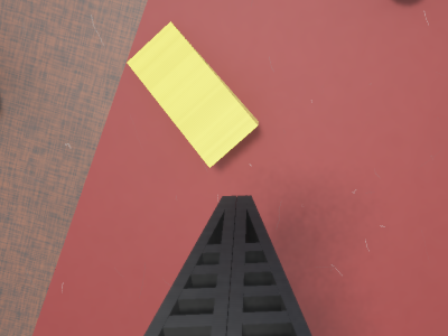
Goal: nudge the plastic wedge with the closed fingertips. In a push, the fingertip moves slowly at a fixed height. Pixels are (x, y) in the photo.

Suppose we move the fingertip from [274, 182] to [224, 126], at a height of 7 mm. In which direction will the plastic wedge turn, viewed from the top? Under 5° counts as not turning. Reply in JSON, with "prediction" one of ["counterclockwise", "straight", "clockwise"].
{"prediction": "straight"}
